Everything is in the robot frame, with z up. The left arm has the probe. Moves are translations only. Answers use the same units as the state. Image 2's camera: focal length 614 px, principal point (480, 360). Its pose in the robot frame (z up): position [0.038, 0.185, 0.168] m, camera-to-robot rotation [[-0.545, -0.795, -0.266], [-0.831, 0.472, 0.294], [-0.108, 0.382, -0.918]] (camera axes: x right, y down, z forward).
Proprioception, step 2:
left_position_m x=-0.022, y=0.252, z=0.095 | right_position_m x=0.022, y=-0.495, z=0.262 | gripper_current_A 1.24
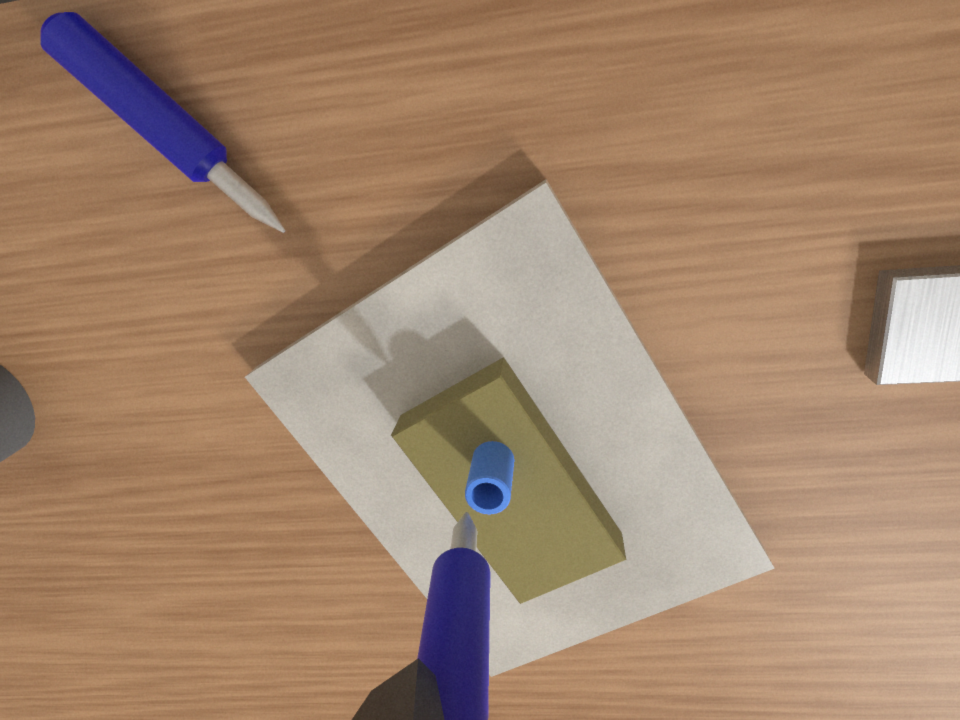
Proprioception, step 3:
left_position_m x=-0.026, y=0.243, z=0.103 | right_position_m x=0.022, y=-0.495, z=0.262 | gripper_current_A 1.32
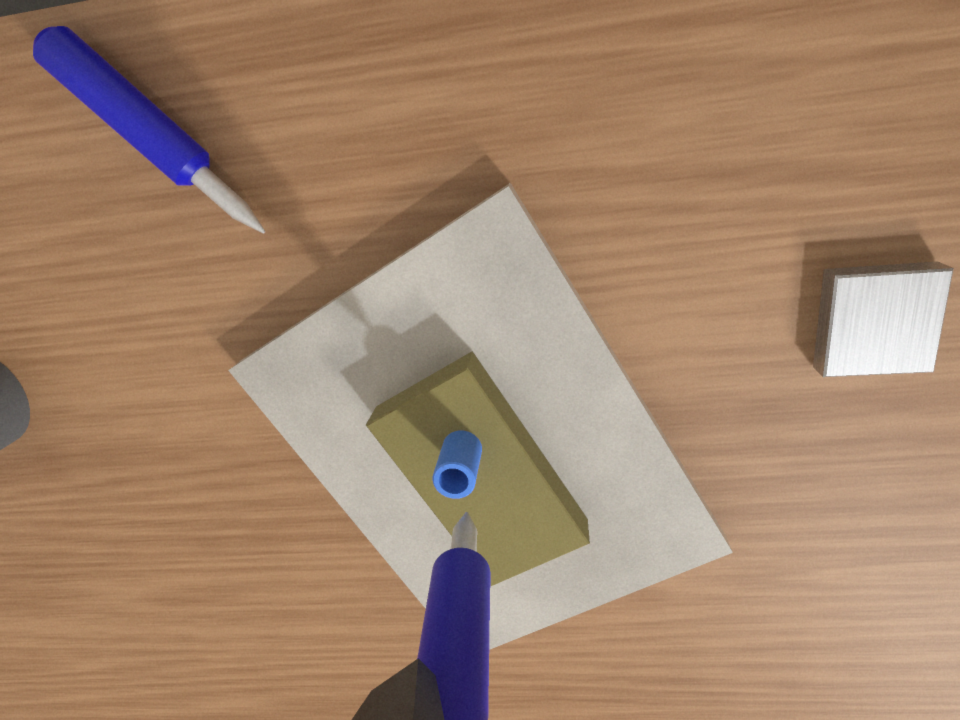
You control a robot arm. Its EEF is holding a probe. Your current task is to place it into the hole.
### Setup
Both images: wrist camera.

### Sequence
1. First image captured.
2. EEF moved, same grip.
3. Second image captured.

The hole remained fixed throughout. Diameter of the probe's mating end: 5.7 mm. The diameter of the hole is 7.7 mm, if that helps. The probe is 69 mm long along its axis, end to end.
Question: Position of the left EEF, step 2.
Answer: x=-0.022, y=0.252, z=0.095
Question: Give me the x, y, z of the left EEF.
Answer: x=-0.026, y=0.243, z=0.103
